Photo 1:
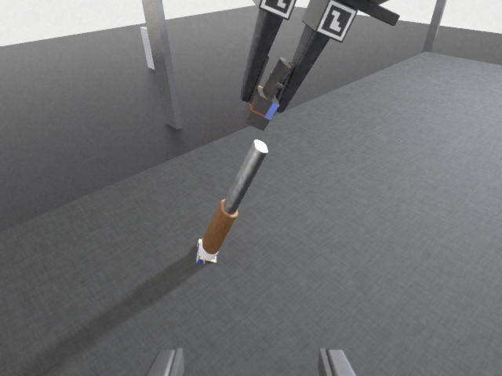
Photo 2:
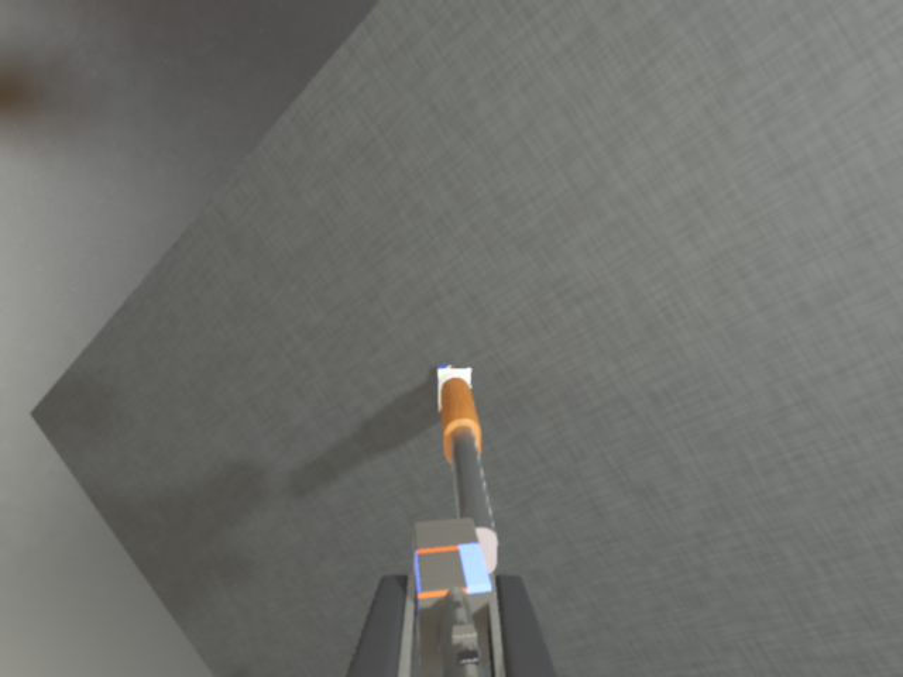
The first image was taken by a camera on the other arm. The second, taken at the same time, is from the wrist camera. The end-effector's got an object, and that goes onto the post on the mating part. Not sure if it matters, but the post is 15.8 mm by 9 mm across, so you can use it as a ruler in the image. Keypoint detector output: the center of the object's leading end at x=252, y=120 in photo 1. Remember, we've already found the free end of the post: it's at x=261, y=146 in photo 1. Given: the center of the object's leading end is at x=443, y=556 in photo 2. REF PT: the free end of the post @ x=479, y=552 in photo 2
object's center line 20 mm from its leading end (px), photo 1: x=268, y=93
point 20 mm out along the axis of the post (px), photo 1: x=274, y=119
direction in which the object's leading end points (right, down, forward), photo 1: [-0.48, 0.73, 0.48]
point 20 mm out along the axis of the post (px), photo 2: x=489, y=618
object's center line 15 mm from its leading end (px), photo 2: x=452, y=610
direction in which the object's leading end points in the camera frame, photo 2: [-0.14, -0.30, 0.94]
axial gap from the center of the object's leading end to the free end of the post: 1.10 cm
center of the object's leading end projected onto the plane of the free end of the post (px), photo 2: x=441, y=524
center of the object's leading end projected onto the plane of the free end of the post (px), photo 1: x=245, y=134

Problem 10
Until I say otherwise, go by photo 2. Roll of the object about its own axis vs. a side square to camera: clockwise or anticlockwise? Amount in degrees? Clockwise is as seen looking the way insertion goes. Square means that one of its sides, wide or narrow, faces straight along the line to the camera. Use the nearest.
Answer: 7° clockwise

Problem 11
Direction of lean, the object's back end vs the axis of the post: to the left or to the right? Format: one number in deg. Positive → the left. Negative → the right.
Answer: -4

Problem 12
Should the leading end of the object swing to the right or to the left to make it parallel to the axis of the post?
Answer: right

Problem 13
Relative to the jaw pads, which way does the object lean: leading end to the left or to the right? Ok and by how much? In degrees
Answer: 8° left

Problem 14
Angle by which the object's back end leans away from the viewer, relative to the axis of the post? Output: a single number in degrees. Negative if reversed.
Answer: 0

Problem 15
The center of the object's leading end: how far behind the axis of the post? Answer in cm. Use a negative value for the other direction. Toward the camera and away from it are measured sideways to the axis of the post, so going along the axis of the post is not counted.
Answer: -1.04

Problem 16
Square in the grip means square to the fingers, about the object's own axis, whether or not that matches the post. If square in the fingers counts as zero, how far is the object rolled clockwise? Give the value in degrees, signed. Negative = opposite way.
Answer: 0
